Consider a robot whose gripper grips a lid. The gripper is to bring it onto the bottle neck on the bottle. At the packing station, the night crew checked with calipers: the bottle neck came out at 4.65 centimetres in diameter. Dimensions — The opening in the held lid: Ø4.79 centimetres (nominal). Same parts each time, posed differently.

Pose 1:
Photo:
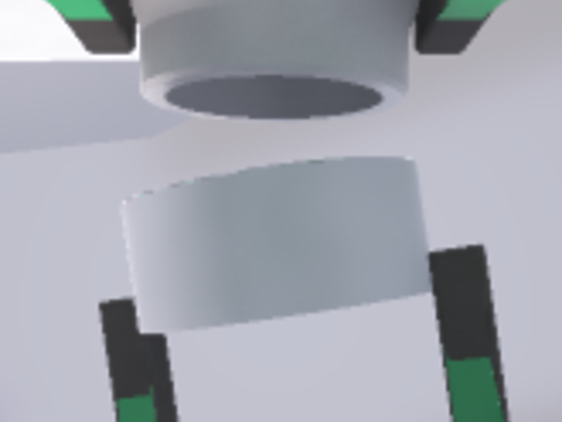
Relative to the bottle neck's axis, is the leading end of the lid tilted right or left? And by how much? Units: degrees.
left, 9°

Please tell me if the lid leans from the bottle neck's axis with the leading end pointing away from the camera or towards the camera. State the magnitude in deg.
away, 2°

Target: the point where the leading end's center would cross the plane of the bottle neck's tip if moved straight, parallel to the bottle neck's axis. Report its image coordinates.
(269, 97)

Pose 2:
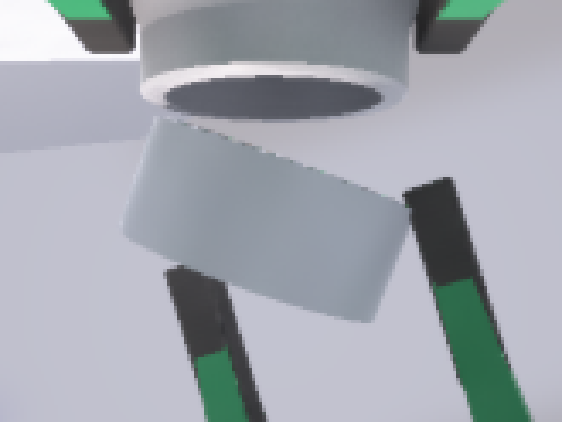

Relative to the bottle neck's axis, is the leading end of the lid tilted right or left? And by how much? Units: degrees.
right, 20°

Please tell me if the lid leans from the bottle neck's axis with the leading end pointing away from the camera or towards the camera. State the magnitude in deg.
towards, 5°

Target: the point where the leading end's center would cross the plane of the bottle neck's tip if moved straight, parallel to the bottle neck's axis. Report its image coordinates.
(287, 109)

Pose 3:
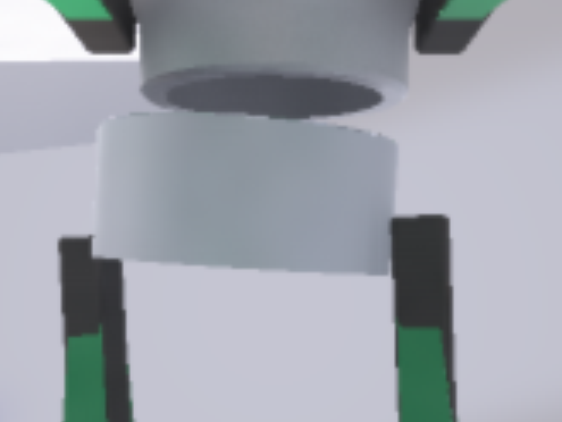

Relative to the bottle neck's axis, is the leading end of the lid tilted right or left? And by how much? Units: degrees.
right, 3°

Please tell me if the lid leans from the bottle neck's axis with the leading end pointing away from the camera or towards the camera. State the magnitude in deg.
towards, 1°

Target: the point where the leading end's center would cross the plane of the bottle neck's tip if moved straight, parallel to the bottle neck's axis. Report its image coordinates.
(249, 96)

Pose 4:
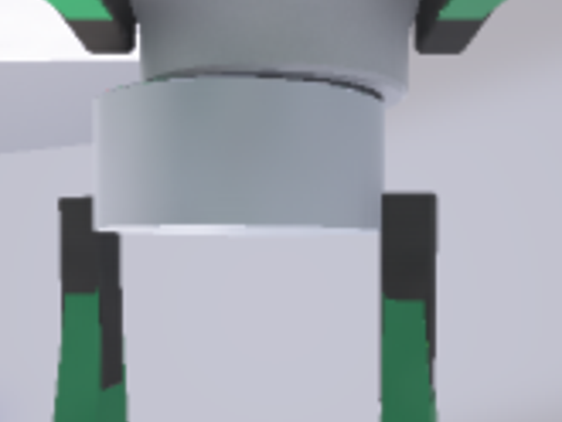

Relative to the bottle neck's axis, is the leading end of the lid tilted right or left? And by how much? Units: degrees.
0°

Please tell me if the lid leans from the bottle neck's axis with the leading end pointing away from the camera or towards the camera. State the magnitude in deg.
0°

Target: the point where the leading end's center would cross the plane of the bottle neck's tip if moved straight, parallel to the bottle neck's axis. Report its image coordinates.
(240, 101)
